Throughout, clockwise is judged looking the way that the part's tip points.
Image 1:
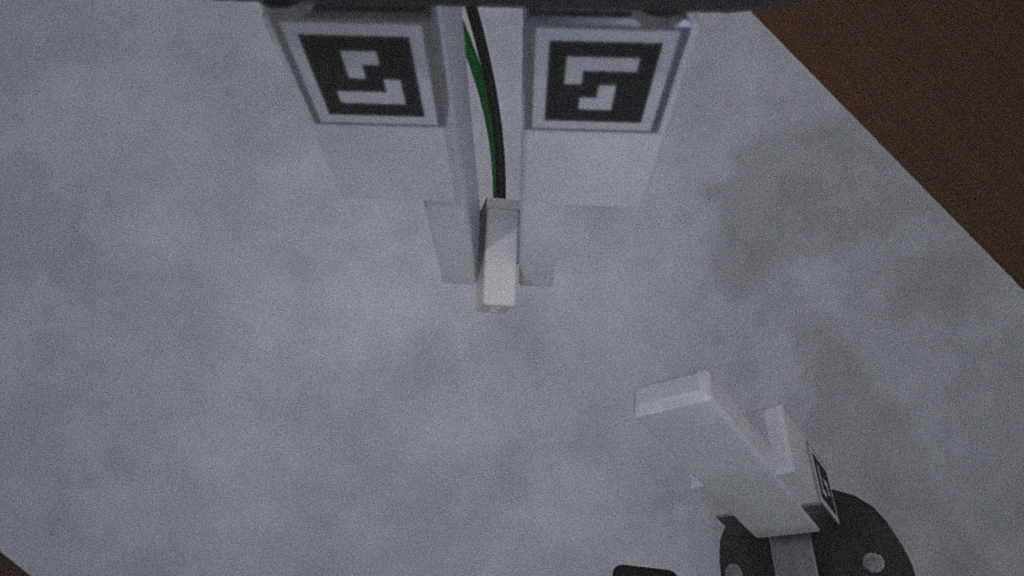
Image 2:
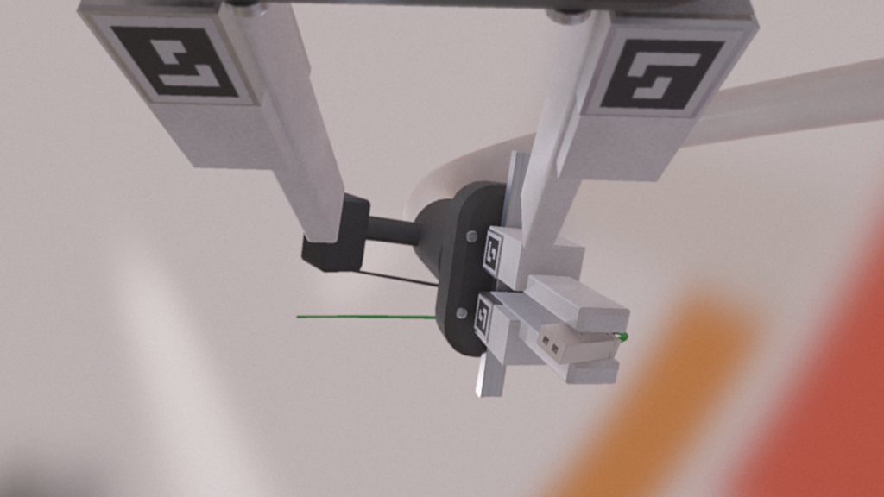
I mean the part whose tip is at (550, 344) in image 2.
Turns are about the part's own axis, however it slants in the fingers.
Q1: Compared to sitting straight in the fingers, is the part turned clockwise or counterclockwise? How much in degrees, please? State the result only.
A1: Counterclockwise, 12°

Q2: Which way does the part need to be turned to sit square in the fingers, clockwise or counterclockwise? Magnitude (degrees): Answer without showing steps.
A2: Clockwise, 12°
